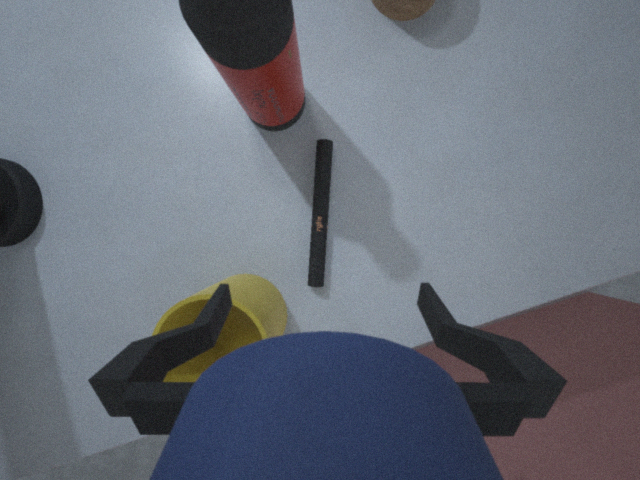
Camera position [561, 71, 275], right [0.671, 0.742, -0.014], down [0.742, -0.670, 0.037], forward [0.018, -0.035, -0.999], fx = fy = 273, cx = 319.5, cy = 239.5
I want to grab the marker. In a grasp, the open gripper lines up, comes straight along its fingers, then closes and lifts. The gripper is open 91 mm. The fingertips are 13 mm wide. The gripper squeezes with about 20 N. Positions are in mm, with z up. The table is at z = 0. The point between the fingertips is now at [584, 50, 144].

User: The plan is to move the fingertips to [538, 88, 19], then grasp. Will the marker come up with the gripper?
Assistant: No
